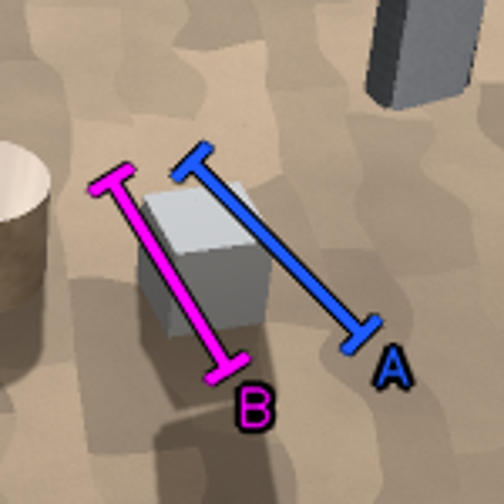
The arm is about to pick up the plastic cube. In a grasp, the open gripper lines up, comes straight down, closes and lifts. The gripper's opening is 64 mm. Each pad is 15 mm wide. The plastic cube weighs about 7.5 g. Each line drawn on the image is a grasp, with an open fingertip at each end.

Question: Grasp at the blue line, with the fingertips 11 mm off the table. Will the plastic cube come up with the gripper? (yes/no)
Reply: yes
